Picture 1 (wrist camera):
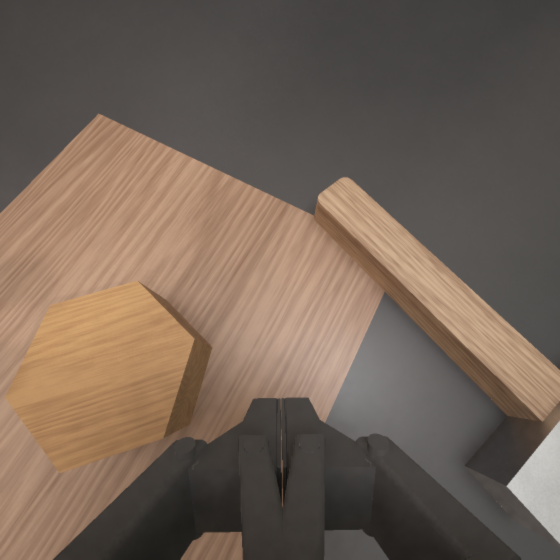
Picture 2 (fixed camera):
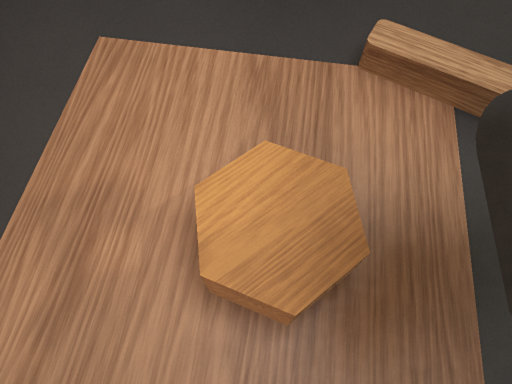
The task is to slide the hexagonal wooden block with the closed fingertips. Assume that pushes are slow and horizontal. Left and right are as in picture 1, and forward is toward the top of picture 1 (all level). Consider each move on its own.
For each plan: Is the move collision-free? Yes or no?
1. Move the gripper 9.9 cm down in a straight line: No
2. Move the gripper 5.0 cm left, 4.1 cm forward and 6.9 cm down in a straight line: No
